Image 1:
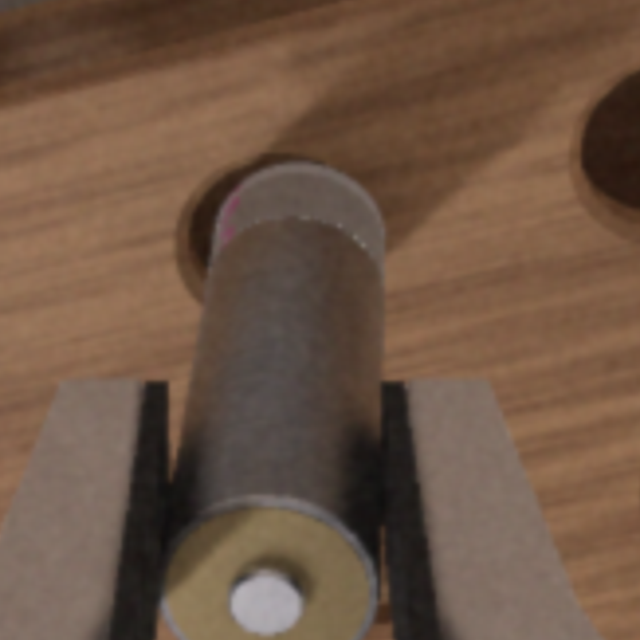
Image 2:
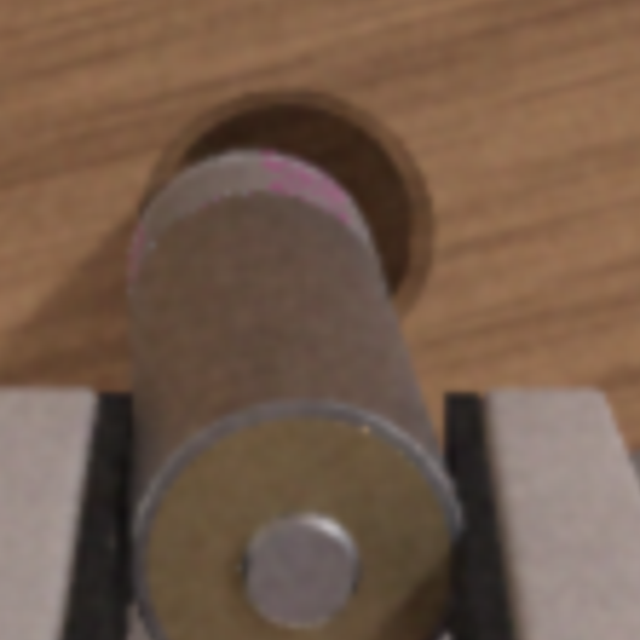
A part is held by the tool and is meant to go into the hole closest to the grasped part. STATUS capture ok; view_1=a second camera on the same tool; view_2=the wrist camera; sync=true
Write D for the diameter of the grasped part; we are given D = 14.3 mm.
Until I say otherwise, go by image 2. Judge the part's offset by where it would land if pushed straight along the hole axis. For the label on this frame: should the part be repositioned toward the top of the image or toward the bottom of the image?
Top
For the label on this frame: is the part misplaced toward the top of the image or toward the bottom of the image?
Bottom
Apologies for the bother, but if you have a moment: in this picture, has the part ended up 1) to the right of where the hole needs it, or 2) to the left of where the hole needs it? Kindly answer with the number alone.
2
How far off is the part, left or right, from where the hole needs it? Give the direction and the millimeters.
2 mm left
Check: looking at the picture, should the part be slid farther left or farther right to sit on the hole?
Farther right
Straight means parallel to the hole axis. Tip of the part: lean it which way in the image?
Right
